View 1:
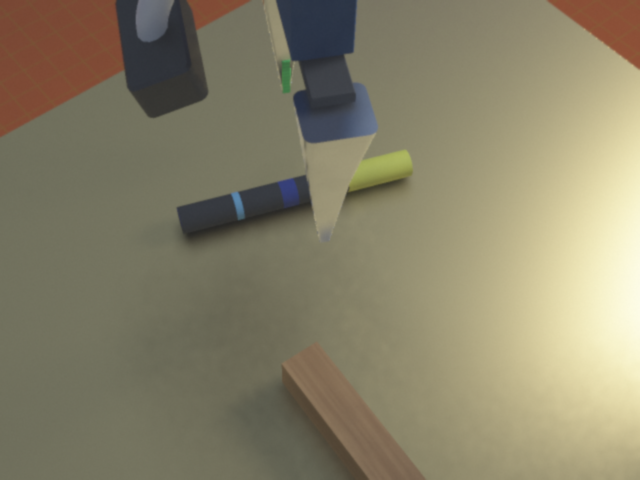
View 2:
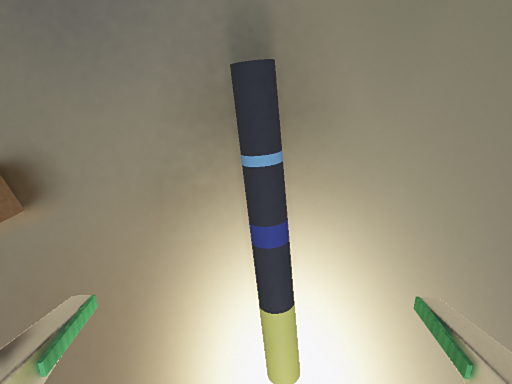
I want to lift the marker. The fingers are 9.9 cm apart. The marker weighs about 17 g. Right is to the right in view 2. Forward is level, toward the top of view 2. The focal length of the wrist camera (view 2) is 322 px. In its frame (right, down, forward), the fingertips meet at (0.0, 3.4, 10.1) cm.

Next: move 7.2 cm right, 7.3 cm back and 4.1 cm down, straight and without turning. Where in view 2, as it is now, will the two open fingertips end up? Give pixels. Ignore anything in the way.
(301, 373) and (498, 374)

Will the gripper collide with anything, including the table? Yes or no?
Yes
